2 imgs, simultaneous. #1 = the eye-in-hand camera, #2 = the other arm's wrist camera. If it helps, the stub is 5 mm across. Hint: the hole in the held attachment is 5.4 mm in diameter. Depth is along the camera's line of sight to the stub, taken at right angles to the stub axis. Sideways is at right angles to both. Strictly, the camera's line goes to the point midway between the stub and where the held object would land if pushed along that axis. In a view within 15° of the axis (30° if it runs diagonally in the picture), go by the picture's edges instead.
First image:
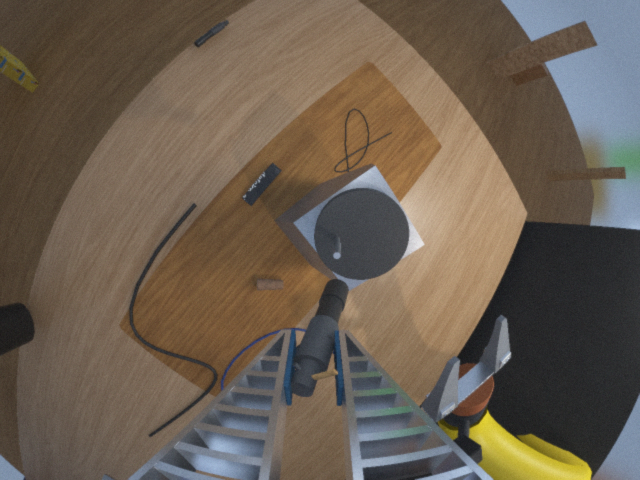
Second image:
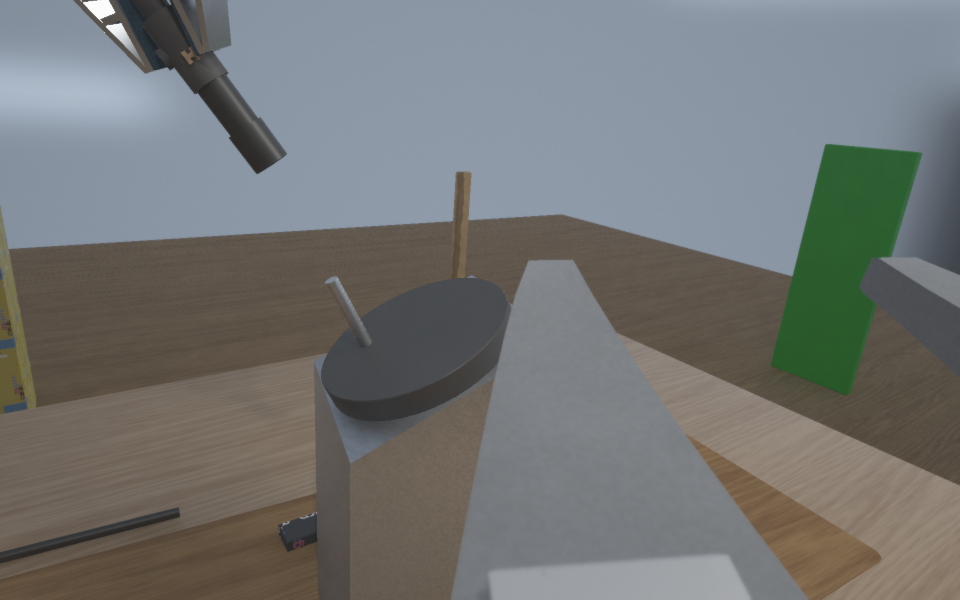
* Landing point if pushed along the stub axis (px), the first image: [337, 252]
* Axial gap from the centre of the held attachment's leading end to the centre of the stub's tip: 45.4 mm
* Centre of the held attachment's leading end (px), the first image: [336, 288]

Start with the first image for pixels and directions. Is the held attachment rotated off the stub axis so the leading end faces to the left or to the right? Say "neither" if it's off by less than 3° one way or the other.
Right

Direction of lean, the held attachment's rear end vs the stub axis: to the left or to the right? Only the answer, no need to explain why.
Left
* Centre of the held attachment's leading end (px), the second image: [272, 164]
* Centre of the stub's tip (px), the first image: [336, 255]
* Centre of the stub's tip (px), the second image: [331, 279]
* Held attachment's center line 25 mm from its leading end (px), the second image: [222, 97]

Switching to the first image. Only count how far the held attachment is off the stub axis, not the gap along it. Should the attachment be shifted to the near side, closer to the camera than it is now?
No
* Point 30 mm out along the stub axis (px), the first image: [336, 277]
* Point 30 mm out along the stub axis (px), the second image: [291, 207]
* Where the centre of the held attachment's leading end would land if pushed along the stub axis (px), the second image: [333, 277]
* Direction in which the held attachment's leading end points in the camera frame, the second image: [0.51, 0.77, 0.40]

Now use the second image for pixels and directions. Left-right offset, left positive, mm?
-1.3 mm

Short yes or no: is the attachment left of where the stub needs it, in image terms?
No

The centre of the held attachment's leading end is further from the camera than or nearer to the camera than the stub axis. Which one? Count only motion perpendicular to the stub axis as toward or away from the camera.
Further

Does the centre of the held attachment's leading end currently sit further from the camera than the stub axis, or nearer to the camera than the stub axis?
Further

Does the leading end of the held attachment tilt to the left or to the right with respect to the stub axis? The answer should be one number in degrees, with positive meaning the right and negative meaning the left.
9

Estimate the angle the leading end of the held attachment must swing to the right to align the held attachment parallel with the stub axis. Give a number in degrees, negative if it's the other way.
-9
